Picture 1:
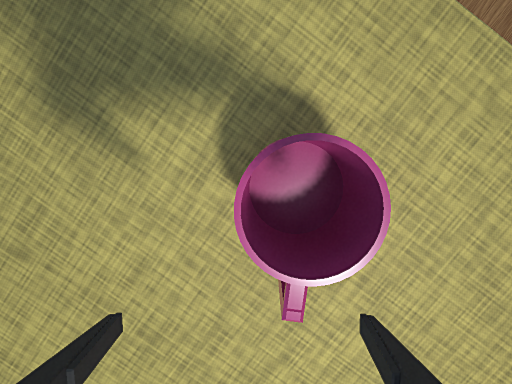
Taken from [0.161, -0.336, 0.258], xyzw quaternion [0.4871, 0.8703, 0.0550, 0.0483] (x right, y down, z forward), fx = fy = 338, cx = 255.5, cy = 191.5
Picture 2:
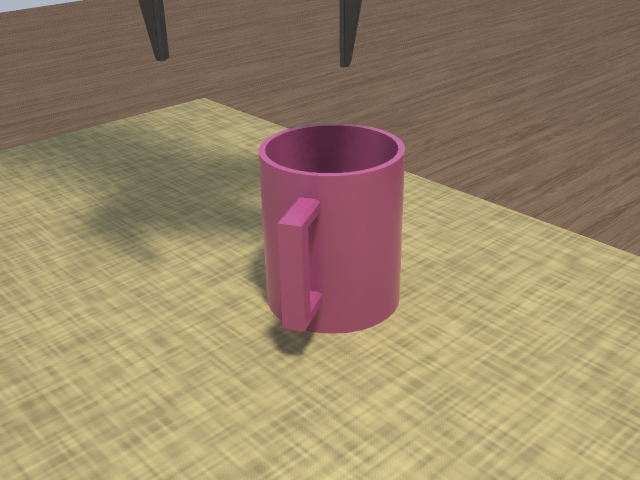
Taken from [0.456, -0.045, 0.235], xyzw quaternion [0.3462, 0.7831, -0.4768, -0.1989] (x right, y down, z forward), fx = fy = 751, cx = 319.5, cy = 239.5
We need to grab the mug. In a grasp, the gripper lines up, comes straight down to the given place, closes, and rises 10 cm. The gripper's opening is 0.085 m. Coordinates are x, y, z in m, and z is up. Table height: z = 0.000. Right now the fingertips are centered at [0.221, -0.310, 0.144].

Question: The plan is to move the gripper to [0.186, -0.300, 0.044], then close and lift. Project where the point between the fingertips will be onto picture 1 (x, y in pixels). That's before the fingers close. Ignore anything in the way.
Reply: [293, 205]

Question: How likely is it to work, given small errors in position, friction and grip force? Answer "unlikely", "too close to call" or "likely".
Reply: too close to call
